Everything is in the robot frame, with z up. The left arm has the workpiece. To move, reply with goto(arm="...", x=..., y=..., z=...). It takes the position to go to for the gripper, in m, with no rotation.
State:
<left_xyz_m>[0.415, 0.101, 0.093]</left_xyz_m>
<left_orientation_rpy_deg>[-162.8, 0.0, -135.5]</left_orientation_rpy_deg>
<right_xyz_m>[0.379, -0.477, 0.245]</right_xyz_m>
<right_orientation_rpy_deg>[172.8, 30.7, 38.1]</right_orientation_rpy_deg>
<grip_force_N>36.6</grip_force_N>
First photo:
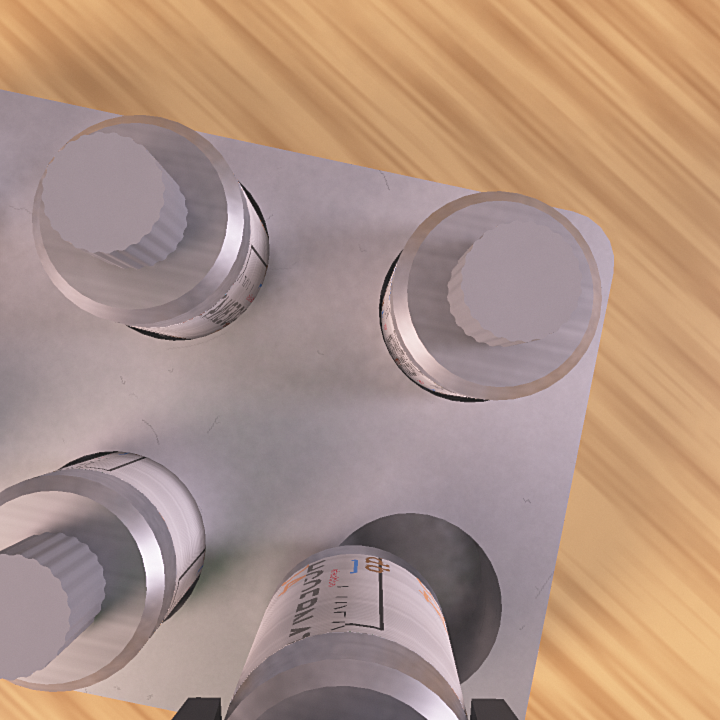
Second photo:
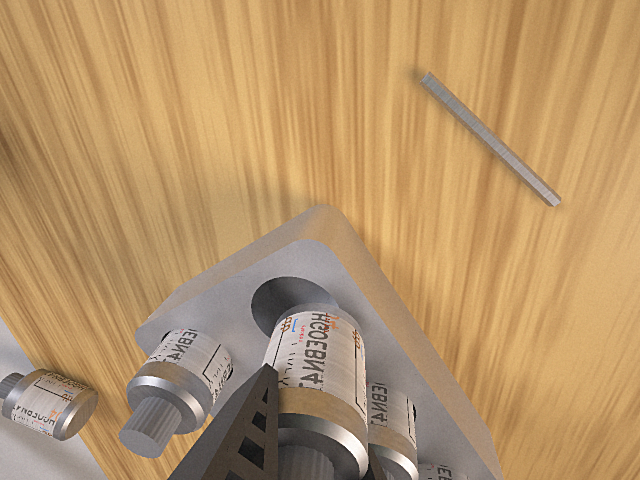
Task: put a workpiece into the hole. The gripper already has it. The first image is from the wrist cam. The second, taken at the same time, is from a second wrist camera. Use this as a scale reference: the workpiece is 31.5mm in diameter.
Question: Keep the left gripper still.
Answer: goto(arm="left", x=0.415, y=0.101, z=0.093)

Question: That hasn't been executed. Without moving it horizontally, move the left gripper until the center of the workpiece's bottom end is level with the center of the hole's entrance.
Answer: goto(arm="left", x=0.415, y=0.101, z=0.090)
